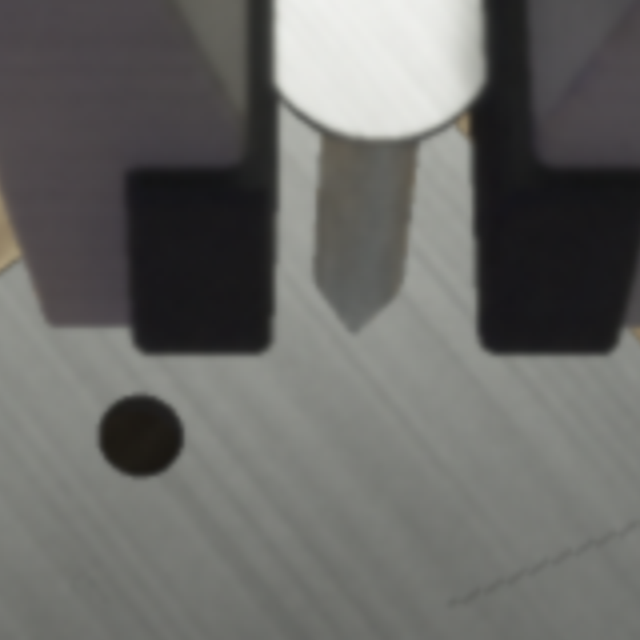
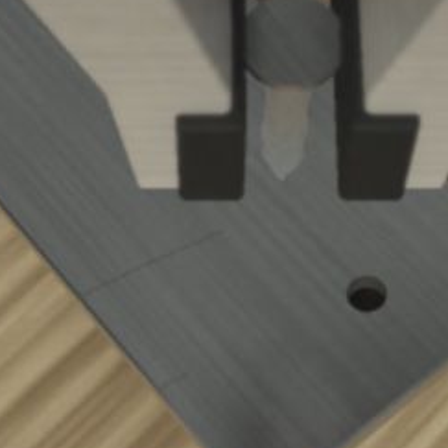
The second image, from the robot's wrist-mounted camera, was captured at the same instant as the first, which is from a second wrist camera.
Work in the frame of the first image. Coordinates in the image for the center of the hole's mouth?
(140, 435)
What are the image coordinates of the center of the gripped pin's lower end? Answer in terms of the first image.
(353, 328)
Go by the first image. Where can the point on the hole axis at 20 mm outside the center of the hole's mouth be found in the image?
(168, 314)
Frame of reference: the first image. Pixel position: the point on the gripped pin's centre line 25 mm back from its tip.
(374, 79)
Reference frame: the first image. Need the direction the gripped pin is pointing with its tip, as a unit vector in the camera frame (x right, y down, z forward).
[0.00, 0.48, 0.87]
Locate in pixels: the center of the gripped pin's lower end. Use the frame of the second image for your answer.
(280, 177)
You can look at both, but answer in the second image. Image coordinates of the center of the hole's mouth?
(366, 293)
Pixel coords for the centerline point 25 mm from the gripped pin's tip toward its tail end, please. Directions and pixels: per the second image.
(290, 60)
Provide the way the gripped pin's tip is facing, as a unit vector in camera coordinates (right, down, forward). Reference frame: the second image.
[0.00, 0.48, 0.87]
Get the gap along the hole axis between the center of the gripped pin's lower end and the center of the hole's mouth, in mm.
23.9 mm
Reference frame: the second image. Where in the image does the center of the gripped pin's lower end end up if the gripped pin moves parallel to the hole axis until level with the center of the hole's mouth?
(291, 282)
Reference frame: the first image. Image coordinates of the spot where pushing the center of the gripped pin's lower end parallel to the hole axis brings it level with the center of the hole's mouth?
(300, 472)
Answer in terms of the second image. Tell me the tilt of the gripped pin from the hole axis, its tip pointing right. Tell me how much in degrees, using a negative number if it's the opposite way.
-5
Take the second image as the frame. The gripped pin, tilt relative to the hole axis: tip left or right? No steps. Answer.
left
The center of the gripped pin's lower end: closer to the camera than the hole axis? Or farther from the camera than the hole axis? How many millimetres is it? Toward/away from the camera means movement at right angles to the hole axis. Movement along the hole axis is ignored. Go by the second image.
farther, 1.9 mm
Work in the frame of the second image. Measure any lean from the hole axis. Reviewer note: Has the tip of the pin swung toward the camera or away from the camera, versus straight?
The tip has swung 6° away from the camera.
